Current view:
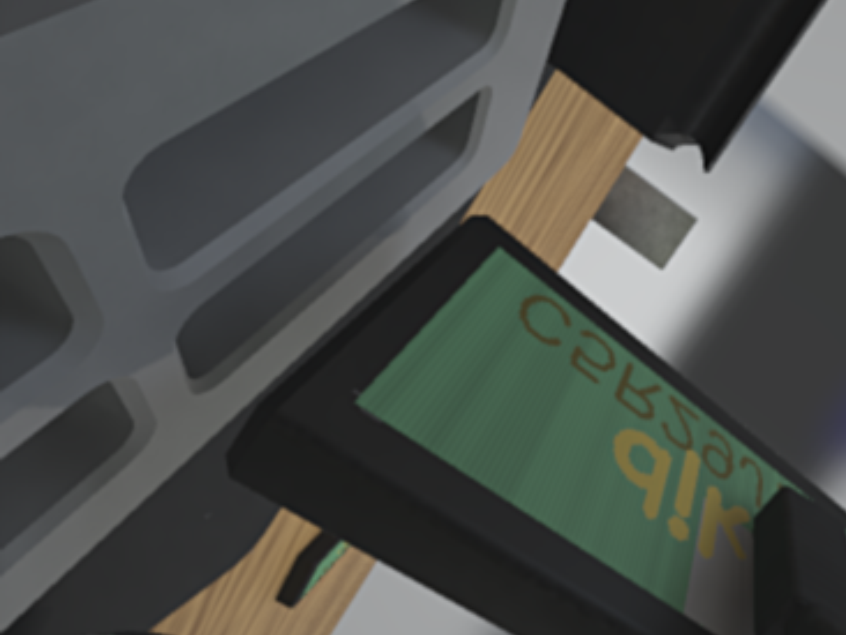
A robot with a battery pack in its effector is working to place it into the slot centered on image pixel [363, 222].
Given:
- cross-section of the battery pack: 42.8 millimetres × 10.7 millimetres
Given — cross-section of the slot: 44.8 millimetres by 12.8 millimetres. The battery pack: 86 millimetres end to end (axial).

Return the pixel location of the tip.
[373, 310]
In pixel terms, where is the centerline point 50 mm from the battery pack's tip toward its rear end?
[721, 556]
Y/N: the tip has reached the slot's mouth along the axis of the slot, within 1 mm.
No
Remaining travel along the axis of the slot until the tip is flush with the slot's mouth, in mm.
7 mm
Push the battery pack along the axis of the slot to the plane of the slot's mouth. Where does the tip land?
[306, 268]
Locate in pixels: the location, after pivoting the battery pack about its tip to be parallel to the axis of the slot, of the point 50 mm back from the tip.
[757, 553]
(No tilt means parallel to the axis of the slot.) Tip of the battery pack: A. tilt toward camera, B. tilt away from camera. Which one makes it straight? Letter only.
B
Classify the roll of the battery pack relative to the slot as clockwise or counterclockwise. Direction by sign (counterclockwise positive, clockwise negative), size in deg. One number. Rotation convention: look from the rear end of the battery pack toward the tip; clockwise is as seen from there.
-20
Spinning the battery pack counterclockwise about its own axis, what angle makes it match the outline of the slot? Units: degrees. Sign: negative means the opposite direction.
20
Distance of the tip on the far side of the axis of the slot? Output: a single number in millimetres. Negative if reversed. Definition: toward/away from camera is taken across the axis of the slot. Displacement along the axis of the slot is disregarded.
-4
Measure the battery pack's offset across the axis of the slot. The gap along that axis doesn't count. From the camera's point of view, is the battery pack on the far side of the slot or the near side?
The near side
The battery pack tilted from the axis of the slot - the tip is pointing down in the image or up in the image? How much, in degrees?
Up, 4°
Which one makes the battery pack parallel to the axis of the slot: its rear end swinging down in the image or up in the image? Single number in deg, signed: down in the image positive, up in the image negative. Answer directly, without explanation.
-4
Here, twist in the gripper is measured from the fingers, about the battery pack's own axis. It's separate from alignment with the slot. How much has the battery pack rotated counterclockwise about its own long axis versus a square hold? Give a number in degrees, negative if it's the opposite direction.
14
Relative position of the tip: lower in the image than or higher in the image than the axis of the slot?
Lower
